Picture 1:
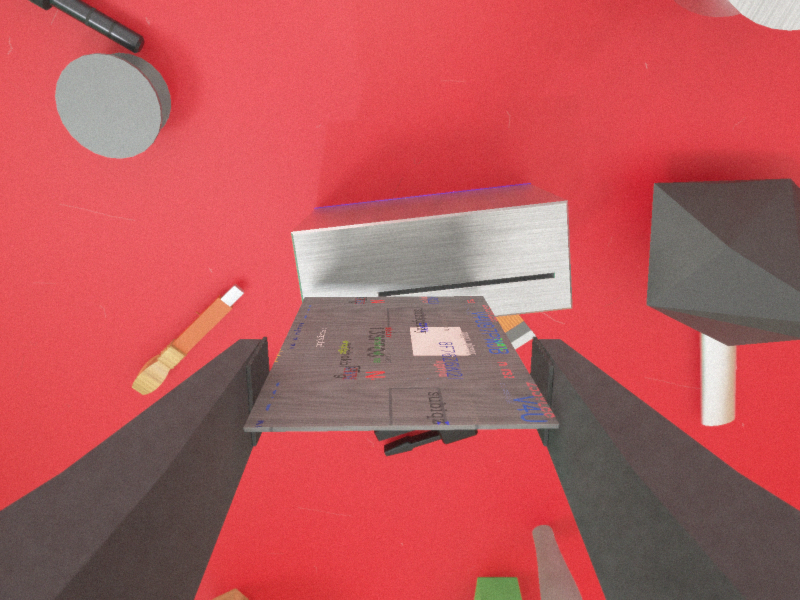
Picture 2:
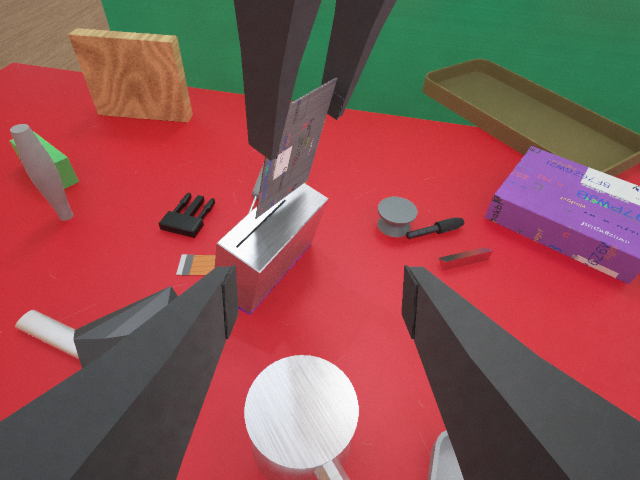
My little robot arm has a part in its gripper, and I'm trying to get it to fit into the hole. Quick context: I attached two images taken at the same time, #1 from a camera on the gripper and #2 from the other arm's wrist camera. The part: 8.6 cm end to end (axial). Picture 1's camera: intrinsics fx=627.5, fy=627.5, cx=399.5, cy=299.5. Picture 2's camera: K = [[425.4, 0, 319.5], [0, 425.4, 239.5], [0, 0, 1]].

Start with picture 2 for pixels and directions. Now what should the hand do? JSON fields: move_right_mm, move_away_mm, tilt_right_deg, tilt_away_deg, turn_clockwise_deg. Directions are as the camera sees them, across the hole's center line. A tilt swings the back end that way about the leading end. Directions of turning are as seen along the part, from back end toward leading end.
{"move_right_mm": -9.8, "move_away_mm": -20.1, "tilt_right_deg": 1, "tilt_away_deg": 1, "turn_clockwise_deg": -7}
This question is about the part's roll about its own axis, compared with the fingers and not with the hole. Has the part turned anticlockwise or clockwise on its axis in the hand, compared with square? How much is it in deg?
0°
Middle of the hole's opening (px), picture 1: [466, 285]
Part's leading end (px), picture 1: [394, 297]
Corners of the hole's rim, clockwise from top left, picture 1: [380, 292], [551, 273], [551, 278], [381, 296]
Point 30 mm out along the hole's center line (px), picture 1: [477, 312]
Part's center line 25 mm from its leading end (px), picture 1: [395, 322]
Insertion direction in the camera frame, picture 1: [0.00, -0.27, 0.96]
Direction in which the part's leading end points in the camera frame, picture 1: [-0.03, -0.26, 0.96]
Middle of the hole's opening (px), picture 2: [262, 222]
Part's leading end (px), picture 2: [282, 198]
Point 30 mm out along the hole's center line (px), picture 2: [268, 192]
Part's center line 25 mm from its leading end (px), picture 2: [288, 173]
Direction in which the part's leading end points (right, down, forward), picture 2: [-0.22, 0.57, 0.79]
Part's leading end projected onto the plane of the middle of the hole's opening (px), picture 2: [281, 203]
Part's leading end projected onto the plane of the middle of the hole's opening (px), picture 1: [394, 293]
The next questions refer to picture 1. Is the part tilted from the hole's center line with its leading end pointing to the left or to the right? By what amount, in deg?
1° left
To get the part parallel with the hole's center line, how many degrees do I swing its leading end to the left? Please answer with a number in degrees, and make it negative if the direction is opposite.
-1
